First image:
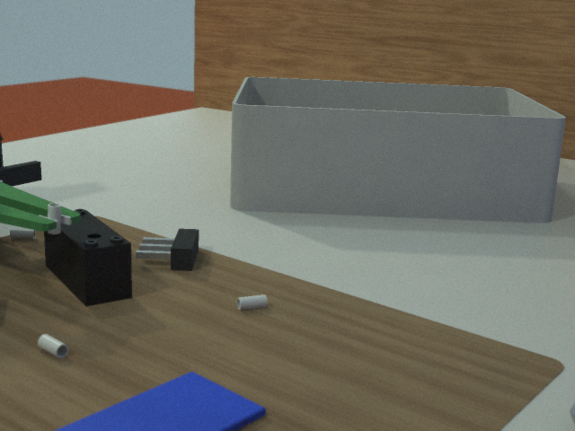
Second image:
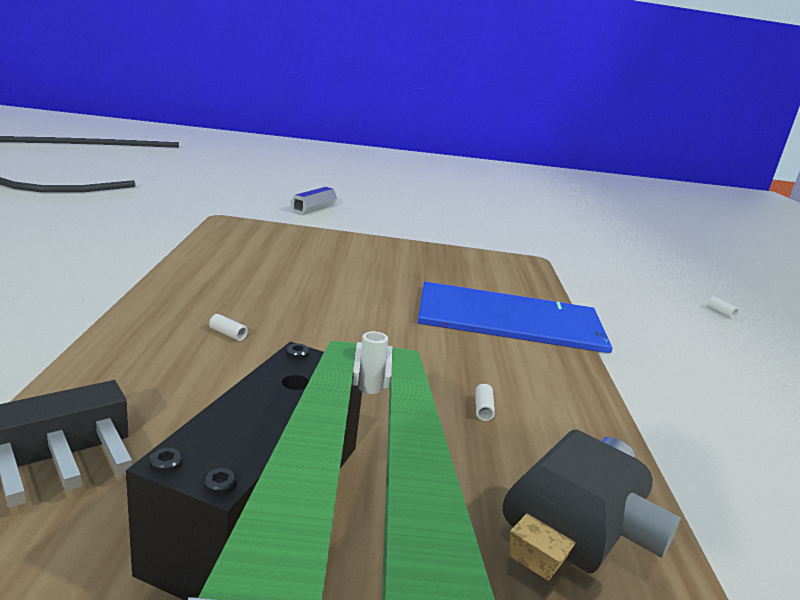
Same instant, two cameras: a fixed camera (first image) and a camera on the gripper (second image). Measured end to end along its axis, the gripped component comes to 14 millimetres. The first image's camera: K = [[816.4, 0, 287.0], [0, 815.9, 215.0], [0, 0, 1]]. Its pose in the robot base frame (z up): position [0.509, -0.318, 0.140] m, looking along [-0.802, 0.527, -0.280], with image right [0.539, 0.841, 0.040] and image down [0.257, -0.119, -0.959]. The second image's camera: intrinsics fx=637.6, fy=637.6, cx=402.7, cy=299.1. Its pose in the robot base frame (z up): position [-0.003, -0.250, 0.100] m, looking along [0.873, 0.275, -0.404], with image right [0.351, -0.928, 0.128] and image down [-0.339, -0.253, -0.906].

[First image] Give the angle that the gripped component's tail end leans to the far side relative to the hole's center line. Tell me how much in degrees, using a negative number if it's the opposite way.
-1

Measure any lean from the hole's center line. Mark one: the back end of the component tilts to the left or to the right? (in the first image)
right

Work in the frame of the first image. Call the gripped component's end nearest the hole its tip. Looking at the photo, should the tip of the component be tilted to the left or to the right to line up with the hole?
To the right.

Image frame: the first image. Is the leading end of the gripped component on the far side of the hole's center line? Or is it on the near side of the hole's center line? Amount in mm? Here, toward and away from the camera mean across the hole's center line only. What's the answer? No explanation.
near side, 7.0 mm

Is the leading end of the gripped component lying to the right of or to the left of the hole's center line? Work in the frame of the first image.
left

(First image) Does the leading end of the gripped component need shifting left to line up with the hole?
no
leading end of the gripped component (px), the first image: (54, 232)
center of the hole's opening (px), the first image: (94, 236)
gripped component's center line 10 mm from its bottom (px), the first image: (54, 212)
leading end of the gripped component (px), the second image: (370, 387)
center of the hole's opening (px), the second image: (295, 382)
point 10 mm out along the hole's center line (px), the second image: (298, 349)
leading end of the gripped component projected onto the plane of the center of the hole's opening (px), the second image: (368, 404)
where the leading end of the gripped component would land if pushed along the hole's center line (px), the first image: (54, 242)
